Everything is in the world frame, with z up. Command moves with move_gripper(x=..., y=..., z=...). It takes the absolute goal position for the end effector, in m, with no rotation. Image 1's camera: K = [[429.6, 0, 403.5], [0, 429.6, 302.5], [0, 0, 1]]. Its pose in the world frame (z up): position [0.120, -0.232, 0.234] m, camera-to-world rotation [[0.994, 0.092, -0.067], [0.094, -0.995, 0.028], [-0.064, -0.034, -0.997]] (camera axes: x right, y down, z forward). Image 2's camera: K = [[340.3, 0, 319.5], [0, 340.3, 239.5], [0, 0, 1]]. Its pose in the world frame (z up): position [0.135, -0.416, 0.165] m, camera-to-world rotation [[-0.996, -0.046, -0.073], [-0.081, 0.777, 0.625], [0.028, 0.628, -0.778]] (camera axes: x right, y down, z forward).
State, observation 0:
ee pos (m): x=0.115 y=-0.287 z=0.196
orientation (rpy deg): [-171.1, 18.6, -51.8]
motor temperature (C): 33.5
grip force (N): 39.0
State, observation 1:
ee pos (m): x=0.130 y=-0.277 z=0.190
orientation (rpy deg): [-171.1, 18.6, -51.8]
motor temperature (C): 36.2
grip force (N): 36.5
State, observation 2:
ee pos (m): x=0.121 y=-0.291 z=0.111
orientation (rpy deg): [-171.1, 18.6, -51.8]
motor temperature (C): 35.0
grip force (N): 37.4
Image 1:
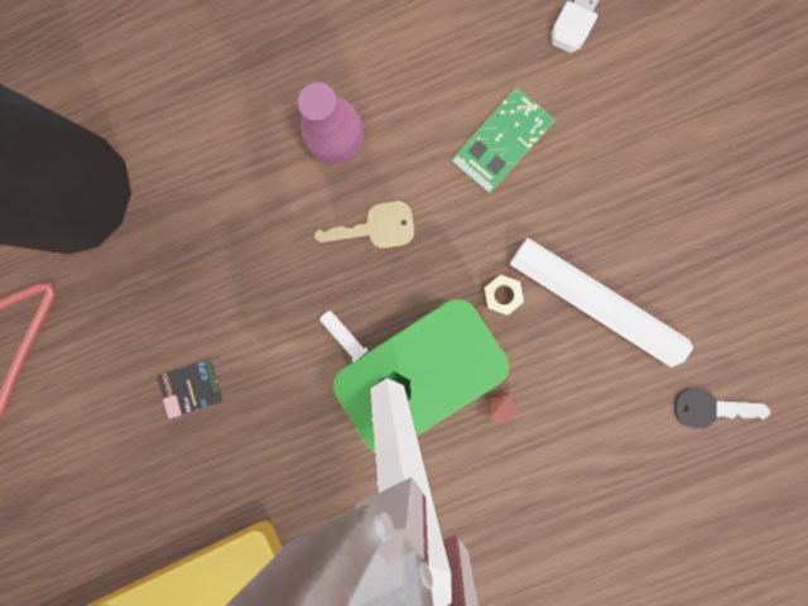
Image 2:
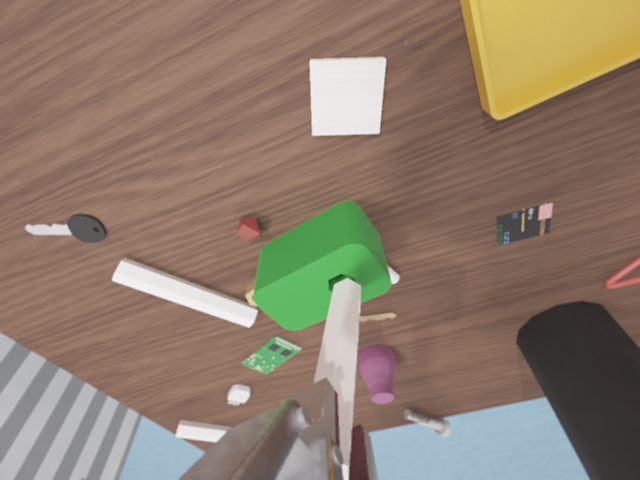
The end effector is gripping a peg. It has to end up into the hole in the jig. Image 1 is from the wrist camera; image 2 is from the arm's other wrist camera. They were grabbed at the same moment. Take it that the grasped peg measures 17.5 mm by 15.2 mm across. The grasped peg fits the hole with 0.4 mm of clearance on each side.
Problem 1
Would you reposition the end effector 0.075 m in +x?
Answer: move_gripper(x=0.196, y=-0.291, z=0.111)
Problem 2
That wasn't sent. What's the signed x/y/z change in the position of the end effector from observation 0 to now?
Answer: x=0.006 y=-0.004 z=-0.085
